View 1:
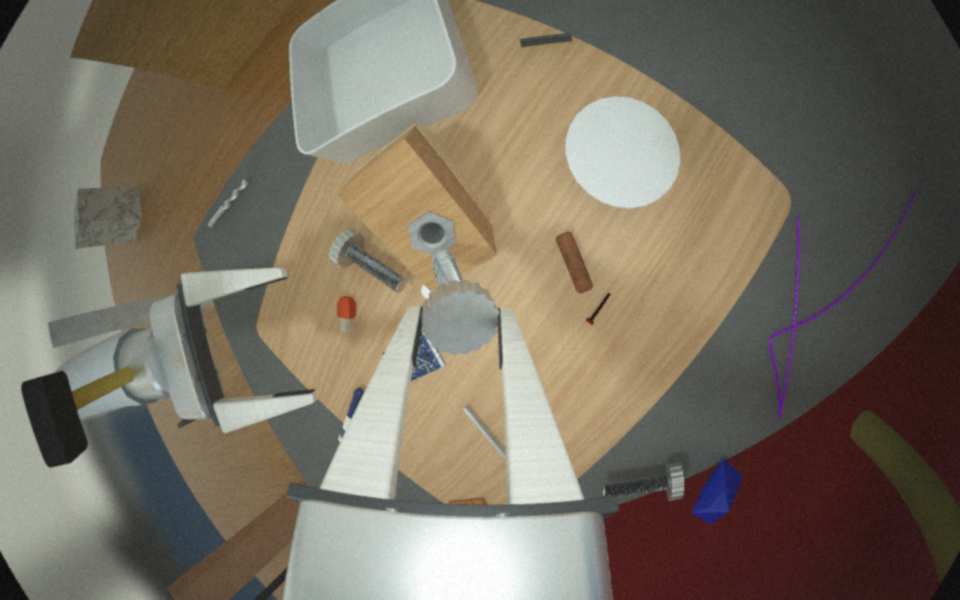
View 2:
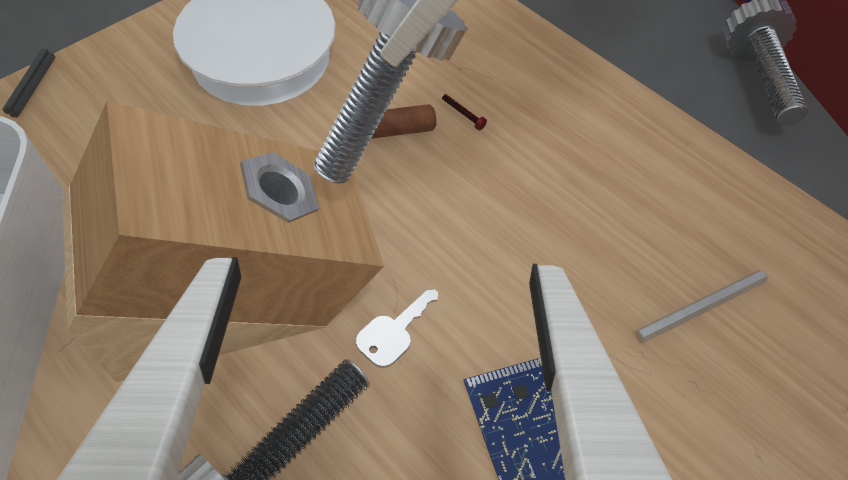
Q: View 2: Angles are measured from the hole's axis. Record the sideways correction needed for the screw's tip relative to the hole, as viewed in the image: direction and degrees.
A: Left, 8°
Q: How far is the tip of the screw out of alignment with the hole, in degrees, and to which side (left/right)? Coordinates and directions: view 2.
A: 8 degrees, right
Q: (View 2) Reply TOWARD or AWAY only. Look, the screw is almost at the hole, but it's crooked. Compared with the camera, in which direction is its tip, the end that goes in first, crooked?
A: TOWARD
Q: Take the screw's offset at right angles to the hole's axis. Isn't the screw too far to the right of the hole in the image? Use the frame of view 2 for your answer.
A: Yes
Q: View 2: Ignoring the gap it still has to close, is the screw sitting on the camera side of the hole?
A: No
